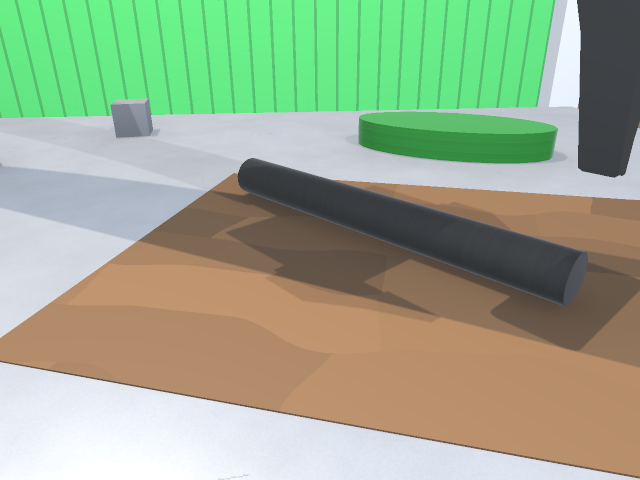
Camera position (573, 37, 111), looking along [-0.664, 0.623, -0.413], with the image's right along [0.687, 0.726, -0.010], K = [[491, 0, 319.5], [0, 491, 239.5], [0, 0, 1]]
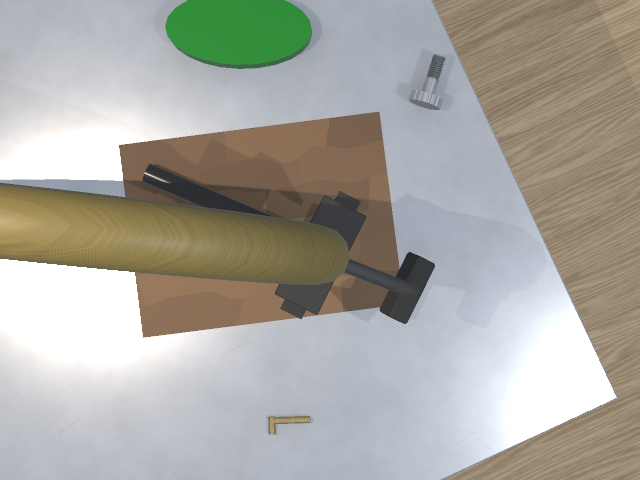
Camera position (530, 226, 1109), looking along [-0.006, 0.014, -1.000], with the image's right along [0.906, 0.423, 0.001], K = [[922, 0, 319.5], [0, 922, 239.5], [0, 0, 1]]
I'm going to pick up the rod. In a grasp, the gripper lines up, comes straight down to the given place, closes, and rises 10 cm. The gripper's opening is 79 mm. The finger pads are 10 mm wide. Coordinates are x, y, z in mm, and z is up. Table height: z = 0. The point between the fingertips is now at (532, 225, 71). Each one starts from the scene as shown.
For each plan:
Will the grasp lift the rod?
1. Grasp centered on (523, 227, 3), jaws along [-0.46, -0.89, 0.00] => No
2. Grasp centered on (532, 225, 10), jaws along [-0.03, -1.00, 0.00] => No
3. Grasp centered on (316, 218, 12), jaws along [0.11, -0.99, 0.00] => Yes
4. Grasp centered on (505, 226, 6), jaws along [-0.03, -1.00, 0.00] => Yes
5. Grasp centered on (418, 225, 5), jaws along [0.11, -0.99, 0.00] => Yes
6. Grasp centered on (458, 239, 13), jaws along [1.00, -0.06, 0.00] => No
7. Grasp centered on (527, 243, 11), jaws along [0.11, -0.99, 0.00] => No
